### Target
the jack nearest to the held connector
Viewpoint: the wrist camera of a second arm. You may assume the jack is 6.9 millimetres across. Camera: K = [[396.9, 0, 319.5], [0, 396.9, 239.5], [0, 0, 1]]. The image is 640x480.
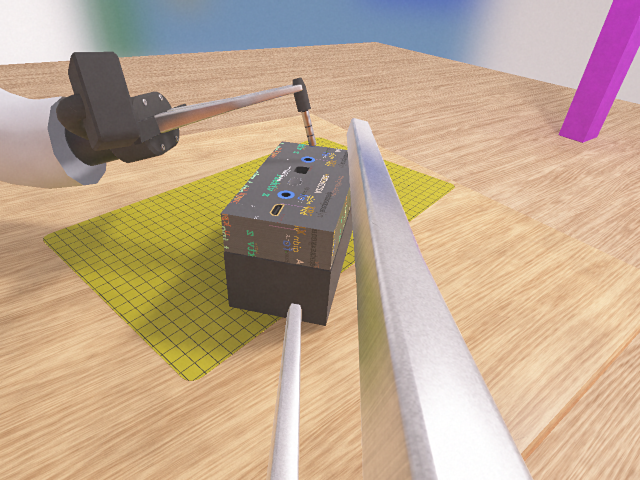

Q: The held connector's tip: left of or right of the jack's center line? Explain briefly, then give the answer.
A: Lower end at (313, 146), jack at (308, 159)
Gap along the axis ≈ 12.1 mm
Pushed straight in, it lands at (312, 159)
Its miss has a component of 4.5 px right
Scale that way ≈ 1.16 px/mm
Offset = 4.5 / 1.16 = 3.9 mm
Answer: right
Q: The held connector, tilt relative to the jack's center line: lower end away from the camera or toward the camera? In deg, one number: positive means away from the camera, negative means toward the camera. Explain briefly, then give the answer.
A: If it were straight, the held connector would be seen about 69° from end-on
It's seen about 78° from end-on
Its top leans 78 - 69 = 9° away from the camera, so its lower end points toward the camera
Answer: -9
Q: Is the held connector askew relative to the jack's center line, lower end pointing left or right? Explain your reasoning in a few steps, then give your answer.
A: Lower end at (313, 146)
50 mm back along its center line: (298, 84)
If it were straight, that would be at (316, 84)
The difference has a component of 18.1 px left
At about 1.28 px/mm, that's 18.1 / 1.28 = 14.1 mm
Its top leans asin(14.1 / 50) = 16° that way, so its lower end points right
Answer: right
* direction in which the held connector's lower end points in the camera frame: [0.23, 0.88, 0.42]
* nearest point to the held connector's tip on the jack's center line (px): (308, 146)
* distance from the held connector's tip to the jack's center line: 3.9 mm
